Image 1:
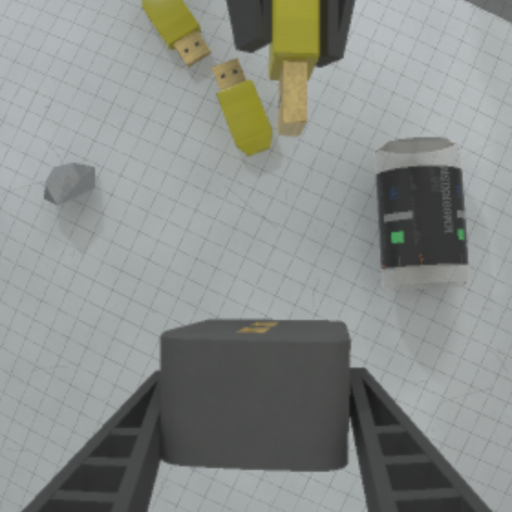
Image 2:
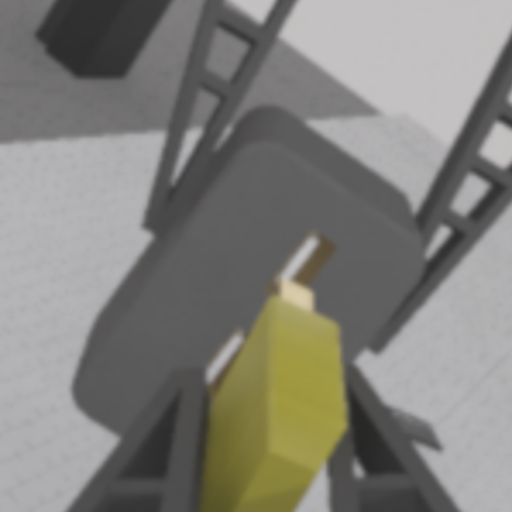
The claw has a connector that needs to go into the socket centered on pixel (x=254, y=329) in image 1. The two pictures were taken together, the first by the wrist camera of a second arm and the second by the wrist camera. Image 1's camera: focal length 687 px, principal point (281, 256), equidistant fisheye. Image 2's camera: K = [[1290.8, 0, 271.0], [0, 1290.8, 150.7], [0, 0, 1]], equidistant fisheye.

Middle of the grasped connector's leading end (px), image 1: (292, 129)
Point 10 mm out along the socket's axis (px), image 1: (254, 278)
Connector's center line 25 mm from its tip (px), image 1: (292, 8)
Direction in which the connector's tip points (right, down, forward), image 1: [-0.01, 1.00, -0.04]
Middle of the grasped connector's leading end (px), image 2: (274, 324)
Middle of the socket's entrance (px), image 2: (300, 269)
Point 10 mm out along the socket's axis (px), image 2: (301, 293)
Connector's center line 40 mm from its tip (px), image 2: (270, 493)
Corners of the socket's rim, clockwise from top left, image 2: (311, 228), (338, 246), (290, 309), (262, 291)
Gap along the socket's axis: 38.2 mm
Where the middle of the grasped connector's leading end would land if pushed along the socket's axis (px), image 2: (277, 223)
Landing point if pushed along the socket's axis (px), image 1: (289, 332)

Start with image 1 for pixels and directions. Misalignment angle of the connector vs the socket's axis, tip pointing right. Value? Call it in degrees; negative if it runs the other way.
0

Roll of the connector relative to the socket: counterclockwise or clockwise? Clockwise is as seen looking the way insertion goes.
Counterclockwise

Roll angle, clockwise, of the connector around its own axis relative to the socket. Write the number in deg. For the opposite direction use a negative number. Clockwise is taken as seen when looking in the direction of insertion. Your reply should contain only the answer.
-9

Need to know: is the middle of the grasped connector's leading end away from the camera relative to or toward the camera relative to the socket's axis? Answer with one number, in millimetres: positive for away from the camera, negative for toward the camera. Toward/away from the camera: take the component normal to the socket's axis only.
-4.6

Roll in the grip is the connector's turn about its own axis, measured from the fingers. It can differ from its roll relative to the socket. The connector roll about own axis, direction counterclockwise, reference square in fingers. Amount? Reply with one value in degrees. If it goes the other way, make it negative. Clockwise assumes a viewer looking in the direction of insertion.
-28
